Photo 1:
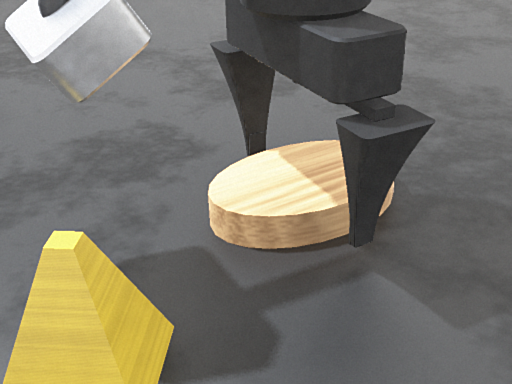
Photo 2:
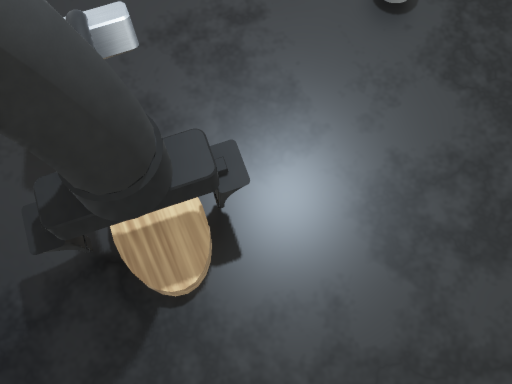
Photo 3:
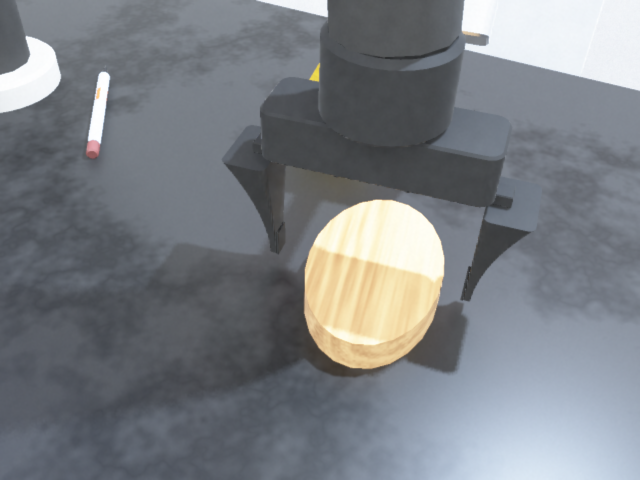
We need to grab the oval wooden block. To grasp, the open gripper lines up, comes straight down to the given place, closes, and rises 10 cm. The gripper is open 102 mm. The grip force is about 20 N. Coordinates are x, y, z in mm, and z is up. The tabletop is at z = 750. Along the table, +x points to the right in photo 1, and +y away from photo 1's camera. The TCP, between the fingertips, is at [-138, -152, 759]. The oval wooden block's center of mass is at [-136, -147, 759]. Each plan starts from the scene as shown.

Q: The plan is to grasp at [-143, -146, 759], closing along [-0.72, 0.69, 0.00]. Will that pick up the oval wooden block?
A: Yes

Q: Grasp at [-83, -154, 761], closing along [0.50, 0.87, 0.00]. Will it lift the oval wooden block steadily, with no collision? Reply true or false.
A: false

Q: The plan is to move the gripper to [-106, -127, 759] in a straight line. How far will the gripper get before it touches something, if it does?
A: All the way

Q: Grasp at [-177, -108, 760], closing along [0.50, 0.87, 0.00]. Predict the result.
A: The fingers miss it, and close on air.

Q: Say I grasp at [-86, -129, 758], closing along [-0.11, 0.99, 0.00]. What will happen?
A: A finger catches its edge, and pushes it aside.

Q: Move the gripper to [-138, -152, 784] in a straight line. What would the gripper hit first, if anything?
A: Nothing

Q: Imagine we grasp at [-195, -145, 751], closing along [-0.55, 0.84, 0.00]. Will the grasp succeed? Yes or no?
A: No

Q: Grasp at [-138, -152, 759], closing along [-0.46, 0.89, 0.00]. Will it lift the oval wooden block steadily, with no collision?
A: Yes

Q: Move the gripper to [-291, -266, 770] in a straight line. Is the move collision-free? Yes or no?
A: No

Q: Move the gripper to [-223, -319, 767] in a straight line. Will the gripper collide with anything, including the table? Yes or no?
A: Yes

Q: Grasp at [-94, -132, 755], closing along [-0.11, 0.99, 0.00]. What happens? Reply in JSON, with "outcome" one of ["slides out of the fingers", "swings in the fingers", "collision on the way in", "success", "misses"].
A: {"outcome": "slides out of the fingers"}

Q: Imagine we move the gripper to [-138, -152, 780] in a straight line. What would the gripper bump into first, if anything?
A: Nothing

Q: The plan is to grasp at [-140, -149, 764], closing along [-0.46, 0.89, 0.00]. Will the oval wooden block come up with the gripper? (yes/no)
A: yes
